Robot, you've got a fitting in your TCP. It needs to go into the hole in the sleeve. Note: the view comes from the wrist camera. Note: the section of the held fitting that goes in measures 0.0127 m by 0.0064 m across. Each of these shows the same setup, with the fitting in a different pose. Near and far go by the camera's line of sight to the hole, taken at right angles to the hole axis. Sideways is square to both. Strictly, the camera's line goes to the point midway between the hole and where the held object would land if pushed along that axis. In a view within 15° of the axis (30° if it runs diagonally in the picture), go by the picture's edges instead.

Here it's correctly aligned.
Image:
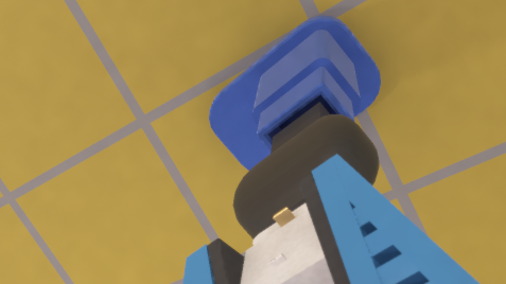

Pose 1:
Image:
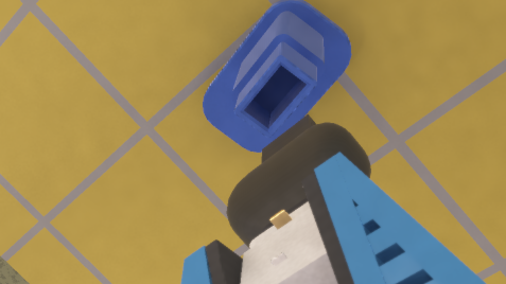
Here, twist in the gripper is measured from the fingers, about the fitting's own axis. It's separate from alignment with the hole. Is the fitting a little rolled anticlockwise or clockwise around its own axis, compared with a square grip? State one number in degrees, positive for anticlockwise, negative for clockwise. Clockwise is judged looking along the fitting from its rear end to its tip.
0.0
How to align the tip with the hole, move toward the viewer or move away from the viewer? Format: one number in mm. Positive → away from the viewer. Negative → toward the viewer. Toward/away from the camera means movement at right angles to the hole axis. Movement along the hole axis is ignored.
-3.7

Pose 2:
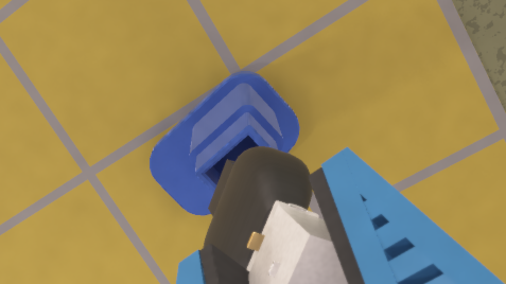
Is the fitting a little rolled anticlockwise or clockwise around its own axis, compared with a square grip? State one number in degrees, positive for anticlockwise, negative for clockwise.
29.0
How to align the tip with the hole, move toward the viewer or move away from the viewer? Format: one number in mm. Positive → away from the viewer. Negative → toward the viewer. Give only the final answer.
-1.6

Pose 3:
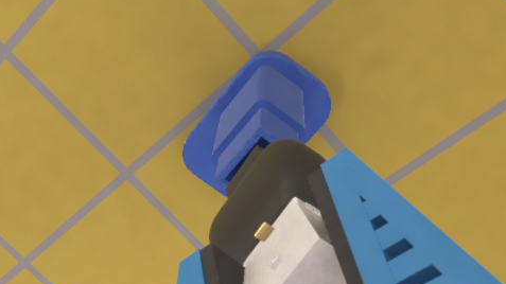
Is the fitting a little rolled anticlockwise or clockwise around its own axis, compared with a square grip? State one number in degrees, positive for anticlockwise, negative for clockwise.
15.7
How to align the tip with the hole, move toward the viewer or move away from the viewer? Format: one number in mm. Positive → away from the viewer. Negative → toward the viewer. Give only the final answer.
3.0

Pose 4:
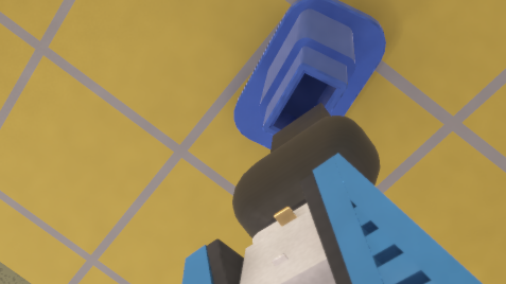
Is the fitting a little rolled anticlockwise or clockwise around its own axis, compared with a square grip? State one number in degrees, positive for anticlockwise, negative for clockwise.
-2.6
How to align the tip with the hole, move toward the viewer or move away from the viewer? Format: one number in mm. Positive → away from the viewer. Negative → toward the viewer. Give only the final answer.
-1.7

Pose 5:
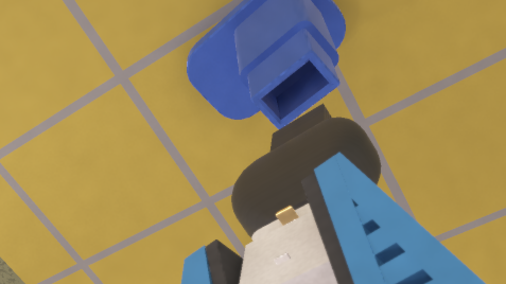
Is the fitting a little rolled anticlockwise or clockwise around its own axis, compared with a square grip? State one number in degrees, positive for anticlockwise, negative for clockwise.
-6.6
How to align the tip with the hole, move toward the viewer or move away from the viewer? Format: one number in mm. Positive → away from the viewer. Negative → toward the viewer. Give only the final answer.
0.0

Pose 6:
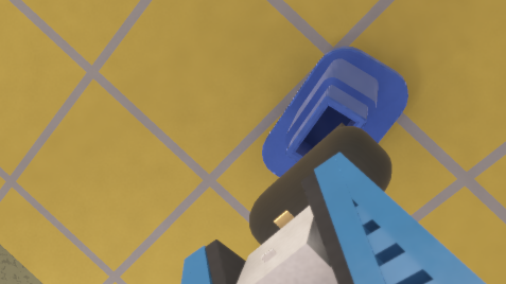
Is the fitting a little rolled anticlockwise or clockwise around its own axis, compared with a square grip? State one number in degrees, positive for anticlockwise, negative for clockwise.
6.5
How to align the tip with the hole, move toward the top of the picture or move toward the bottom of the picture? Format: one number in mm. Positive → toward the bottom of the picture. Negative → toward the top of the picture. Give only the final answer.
3.6

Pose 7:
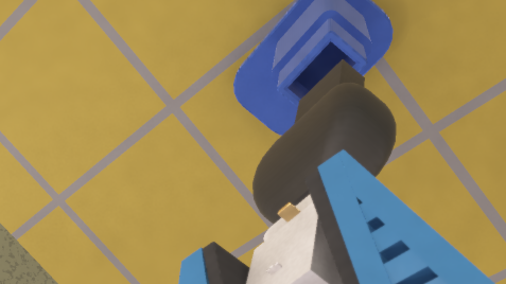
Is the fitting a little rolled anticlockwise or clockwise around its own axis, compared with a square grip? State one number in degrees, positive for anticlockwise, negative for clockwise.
9.6
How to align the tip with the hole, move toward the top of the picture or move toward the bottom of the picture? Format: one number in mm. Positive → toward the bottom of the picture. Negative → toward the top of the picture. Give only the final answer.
2.9
